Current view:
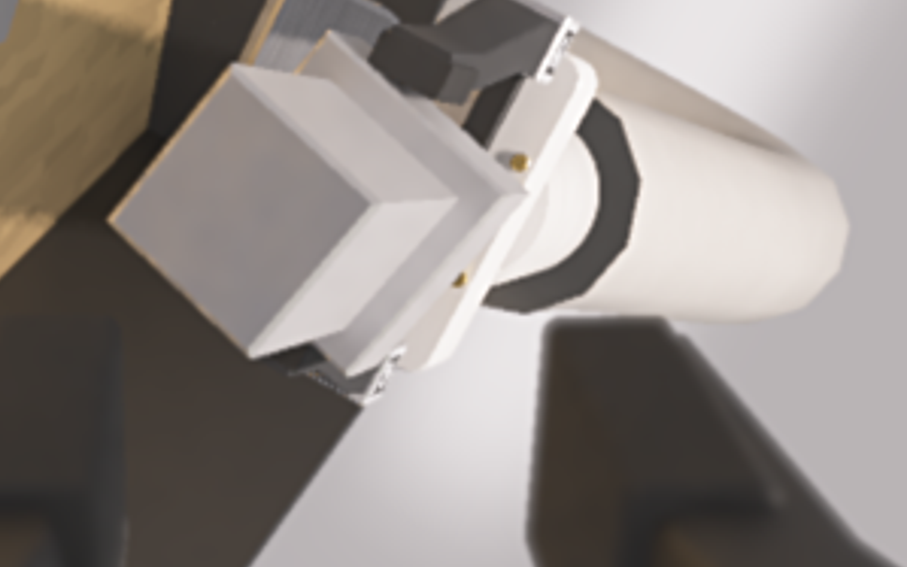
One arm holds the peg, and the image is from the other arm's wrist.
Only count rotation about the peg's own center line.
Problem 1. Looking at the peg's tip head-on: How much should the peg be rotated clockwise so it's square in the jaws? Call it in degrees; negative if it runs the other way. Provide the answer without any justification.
-14
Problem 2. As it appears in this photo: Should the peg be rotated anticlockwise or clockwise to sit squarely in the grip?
Anticlockwise
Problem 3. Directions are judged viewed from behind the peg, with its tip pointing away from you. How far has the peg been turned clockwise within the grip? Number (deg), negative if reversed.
-14
